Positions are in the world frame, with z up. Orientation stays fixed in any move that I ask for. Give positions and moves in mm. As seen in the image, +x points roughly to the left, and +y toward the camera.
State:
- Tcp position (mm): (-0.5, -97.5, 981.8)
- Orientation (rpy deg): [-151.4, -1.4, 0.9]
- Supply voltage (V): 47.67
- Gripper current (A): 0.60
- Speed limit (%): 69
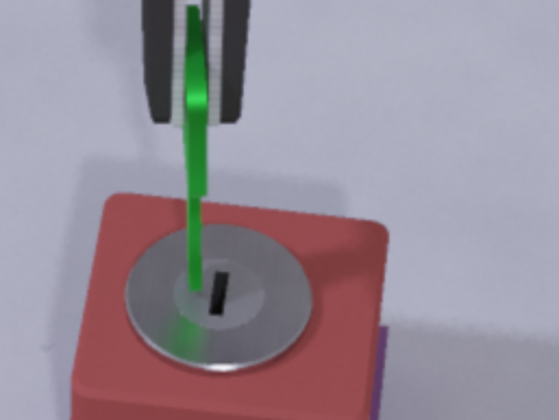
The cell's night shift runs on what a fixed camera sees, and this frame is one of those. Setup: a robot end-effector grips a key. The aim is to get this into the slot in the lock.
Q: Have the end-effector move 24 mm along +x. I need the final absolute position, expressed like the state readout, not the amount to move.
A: (23.5, -97.5, 981.8)
